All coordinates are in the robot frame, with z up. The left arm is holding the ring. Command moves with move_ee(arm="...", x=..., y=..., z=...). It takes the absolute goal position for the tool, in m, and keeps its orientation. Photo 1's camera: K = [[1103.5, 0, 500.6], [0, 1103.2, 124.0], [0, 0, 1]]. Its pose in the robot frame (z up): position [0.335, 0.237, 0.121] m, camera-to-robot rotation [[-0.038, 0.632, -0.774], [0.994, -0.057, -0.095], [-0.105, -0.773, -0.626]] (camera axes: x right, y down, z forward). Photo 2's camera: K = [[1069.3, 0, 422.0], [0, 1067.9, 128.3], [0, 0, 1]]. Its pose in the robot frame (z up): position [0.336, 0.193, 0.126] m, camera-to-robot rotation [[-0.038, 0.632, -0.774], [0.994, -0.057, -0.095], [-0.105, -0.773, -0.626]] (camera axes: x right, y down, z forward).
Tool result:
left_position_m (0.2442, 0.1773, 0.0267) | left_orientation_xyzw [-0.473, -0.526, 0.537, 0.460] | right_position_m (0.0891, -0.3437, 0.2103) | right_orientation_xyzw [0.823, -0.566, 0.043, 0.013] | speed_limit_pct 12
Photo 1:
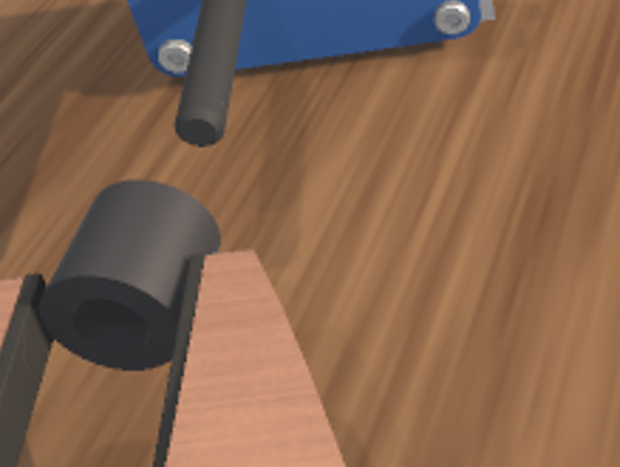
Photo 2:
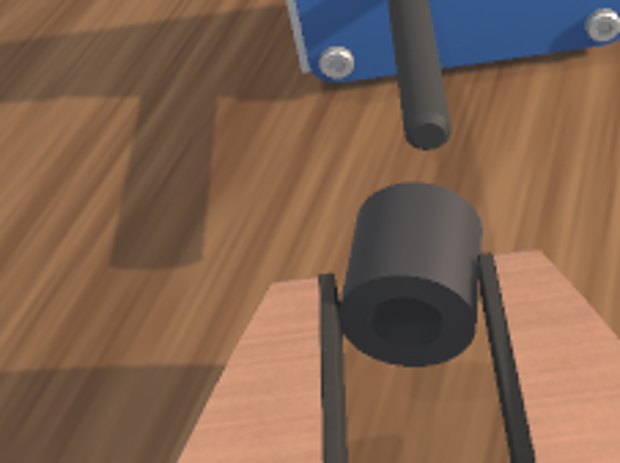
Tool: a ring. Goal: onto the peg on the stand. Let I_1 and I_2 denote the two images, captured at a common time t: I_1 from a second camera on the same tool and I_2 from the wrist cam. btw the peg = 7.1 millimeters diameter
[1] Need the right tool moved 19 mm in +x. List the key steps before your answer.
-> Now at (0.0891, -0.3437, 0.2103)
Move by (0.0190, 0.0000, 0.0000)
x: 0.0891 + 0.0190 = 0.1081
y: -0.3437 + 0.0000 = -0.3437
z: 0.2103 + 0.0000 = 0.2103
=> move_ee(arm="right", x=0.1081, y=-0.3437, z=0.2103)
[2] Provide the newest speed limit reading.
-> 12%
